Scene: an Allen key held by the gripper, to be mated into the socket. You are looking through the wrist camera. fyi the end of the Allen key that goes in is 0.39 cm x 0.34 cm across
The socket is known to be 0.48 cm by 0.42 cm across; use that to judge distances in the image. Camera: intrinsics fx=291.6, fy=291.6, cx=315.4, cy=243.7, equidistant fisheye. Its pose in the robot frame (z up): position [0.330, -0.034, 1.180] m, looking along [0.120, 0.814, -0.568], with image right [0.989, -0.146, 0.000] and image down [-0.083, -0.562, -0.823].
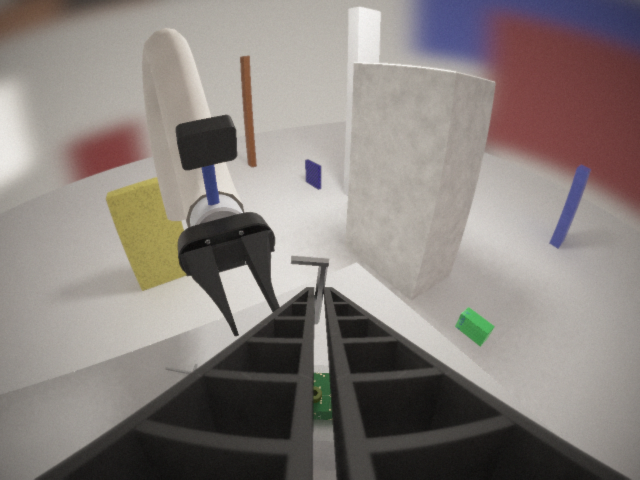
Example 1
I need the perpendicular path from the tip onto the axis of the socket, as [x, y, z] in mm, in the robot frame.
[-2.1, -8.7, 0.0]
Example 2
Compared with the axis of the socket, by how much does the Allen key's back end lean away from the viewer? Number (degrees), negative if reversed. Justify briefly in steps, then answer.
If it were straight, the Allen key would be seen about 40° from end-on
It's seen about 40° from end-on
Its back end leans 40 - 40 = 0°
Final answer: 0
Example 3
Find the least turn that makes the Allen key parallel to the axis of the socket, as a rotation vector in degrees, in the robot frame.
[-1, -5, 0]
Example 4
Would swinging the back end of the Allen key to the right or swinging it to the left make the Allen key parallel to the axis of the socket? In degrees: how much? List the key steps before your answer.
Tip at (315, 321)
30 mm back along its center line: (321, 276)
If it were straight, that would be at (315, 275)
The difference has a component of 6.6 px to the right
At about 2.38 px/mm, that's 6.6 / 2.38 = 2.8 mm
Its back end leans asin(2.8 / 30) = 5° that way, so its tip points to the left
Final answer: left, 5°
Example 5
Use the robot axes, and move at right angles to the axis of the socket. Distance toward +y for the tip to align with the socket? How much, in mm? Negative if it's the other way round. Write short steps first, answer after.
Move to the right ≈ -0.8 mm, along [0.99, -0.14, 0.00]
Move away from the viewer ≈ -8.9 mm, along [0.14, 0.99, 0.00]
y: -0.8 × -0.14 + -8.9 × 0.99 = -8.7 mm
Final answer: -8.7
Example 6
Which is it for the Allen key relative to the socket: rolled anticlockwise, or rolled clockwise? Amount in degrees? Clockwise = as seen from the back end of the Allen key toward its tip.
Can't tell exactly from this view: somewhere between 3° clockwise and 41° anticlockwise. I'd look again from closer, or from another side.
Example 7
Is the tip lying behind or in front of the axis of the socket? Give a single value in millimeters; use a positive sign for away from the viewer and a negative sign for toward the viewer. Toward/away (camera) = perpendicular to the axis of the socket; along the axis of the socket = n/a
8.9
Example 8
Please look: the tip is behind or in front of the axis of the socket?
behind
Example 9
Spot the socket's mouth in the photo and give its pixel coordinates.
(314, 392)
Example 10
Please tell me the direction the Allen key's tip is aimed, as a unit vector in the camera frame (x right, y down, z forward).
[-0.09, 0.81, 0.57]
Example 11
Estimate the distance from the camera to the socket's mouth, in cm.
19.1 cm
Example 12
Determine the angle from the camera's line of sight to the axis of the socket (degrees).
26°
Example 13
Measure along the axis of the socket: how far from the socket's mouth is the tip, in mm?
60.5 mm
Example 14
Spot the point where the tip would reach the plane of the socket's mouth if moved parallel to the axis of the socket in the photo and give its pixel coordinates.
(315, 380)
